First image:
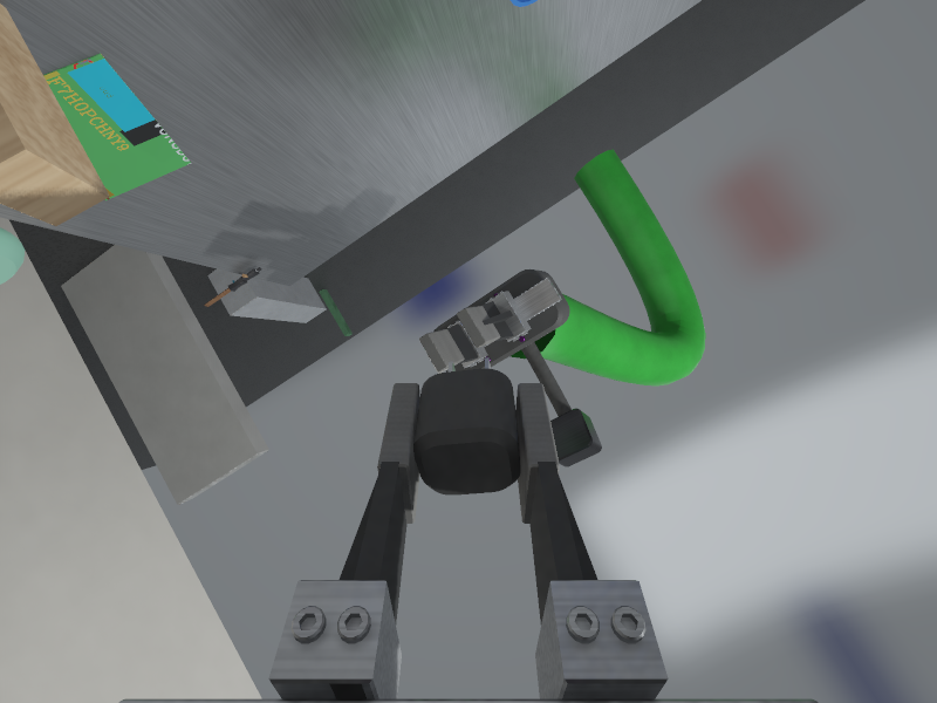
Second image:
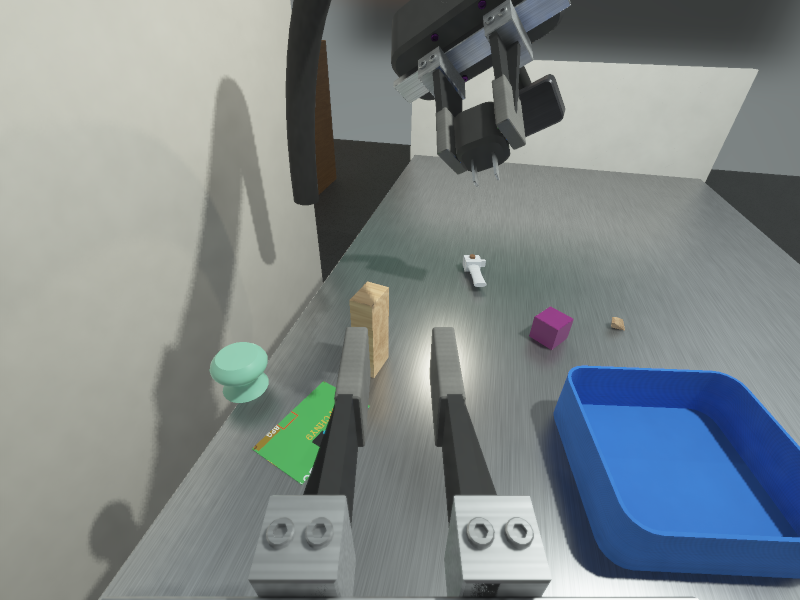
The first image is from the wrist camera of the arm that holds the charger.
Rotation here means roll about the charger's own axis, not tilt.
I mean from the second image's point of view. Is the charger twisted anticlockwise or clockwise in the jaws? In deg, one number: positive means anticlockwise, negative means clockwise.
-9
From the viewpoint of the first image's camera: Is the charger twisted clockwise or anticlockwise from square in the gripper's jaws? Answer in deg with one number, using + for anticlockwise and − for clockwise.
9
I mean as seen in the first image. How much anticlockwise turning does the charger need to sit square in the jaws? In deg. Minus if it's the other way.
-9
